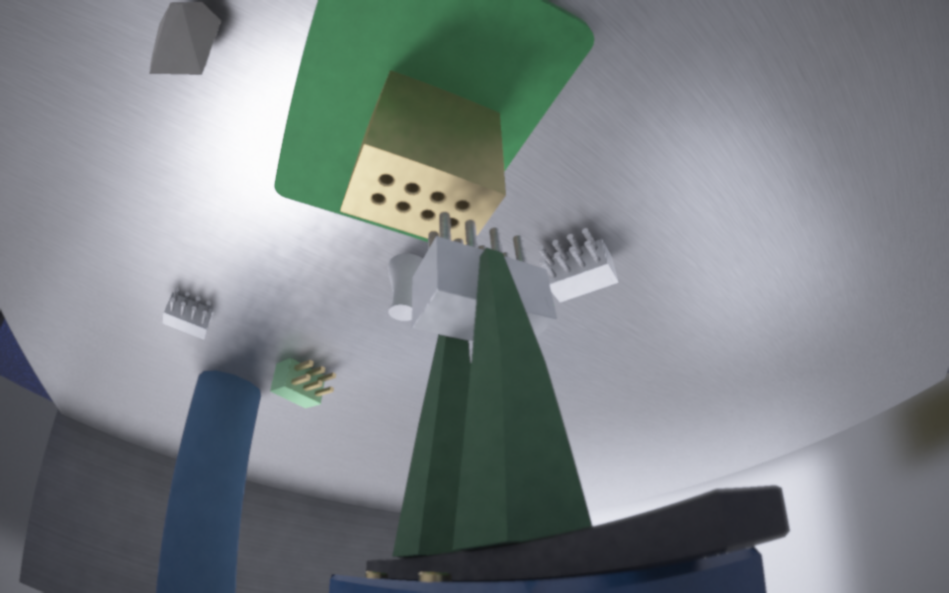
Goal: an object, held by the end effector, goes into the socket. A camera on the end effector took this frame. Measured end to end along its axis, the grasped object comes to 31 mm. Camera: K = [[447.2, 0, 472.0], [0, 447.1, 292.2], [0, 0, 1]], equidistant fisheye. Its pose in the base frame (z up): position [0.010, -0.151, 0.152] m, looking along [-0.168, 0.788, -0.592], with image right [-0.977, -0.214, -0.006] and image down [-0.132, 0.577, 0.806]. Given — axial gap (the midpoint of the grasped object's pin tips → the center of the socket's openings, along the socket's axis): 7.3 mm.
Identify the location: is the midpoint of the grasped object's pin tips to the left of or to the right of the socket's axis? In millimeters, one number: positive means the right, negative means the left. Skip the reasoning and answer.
17.1

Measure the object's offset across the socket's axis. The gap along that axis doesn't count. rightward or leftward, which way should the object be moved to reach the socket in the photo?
leftward
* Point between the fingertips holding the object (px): [472, 275]

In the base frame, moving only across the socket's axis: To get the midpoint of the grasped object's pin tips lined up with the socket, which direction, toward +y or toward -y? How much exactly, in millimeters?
-y, 3.4 mm

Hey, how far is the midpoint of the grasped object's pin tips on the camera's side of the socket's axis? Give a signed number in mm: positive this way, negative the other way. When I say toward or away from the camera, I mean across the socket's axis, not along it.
-5.7

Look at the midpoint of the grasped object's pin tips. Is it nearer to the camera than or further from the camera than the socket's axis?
Further
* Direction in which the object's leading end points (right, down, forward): [-0.07, -0.78, 0.62]

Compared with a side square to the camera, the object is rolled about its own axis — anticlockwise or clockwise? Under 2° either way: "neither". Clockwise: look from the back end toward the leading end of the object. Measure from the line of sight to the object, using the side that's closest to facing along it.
Clockwise

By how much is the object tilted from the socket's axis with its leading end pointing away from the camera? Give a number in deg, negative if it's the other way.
3

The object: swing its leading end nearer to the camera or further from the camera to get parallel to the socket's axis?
Nearer
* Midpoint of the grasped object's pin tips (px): [476, 236]

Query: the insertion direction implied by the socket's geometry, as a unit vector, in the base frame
[0.00, 0.00, -1.00]

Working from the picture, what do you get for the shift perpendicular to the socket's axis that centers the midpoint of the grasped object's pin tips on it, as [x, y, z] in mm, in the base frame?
[17.7, -3.4, 0.0]
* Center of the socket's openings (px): [420, 202]
